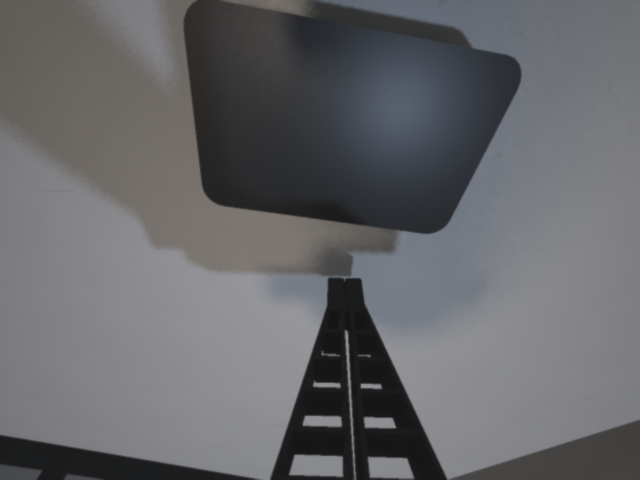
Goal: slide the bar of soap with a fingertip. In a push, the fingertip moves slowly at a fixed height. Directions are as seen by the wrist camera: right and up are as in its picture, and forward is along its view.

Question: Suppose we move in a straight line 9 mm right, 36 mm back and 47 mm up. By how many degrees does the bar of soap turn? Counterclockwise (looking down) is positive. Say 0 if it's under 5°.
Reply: 17

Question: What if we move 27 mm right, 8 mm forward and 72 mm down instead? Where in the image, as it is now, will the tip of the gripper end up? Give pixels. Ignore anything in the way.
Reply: (395, 425)
